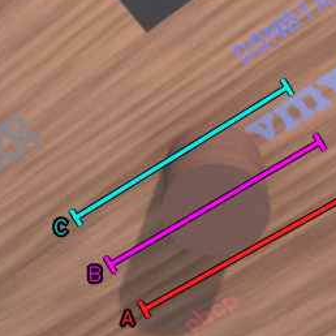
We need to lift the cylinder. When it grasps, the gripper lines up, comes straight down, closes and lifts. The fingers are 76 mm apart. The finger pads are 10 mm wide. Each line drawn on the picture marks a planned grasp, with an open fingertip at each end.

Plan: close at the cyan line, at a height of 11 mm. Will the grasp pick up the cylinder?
No
